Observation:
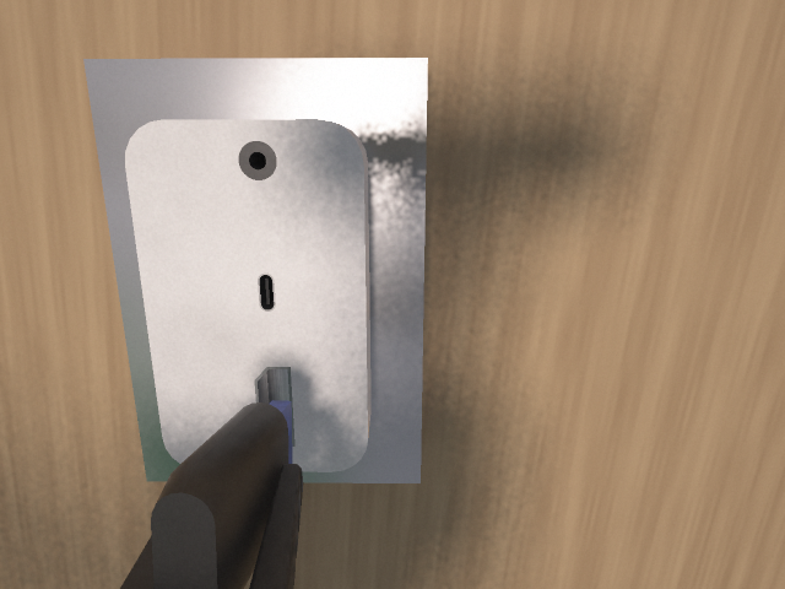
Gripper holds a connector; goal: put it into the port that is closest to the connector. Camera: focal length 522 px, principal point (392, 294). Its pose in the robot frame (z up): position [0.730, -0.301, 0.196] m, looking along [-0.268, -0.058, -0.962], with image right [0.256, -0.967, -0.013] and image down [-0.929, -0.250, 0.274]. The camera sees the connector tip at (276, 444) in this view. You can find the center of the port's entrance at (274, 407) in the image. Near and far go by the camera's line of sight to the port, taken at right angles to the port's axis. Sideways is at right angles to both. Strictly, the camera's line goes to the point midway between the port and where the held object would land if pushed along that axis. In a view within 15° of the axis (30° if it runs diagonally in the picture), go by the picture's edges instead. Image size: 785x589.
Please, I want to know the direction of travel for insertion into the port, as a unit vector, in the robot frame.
[0.00, 0.00, -1.00]

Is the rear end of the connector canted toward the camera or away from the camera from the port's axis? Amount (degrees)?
6° toward

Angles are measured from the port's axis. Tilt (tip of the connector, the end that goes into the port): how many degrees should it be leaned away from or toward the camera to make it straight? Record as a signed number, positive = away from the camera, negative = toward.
-6°

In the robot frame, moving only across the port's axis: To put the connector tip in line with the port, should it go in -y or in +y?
+y

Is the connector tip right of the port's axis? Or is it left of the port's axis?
Right

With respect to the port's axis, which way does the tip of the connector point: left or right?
Right

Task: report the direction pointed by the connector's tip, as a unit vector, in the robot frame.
[-0.12, -0.12, -0.99]
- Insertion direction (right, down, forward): [0.01, -0.27, 0.96]
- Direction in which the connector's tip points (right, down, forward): [0.09, -0.13, 0.99]

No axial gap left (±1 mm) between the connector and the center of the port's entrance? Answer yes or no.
No
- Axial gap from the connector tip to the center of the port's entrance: 17.1 mm
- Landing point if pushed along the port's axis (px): (291, 408)
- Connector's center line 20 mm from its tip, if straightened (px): (253, 500)
